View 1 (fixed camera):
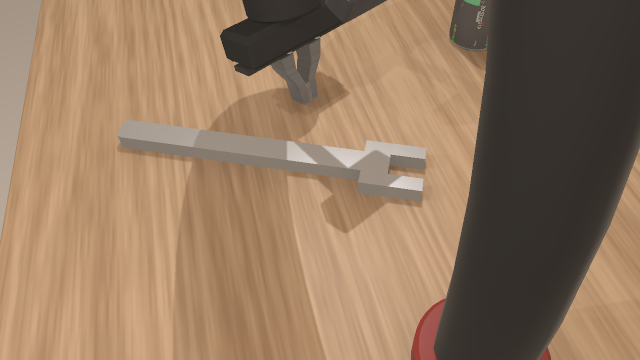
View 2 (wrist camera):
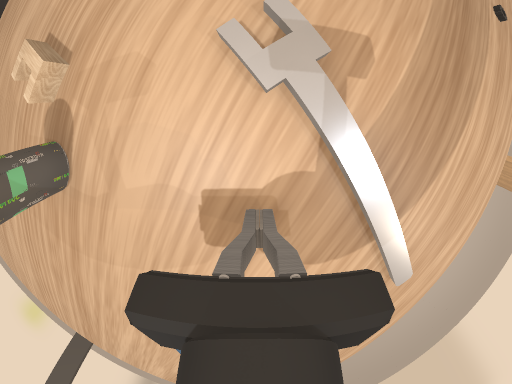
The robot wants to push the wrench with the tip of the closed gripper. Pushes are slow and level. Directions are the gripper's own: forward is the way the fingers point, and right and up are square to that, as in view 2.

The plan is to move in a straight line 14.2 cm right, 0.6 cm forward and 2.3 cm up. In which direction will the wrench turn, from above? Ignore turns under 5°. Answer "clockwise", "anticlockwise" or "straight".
anticlockwise
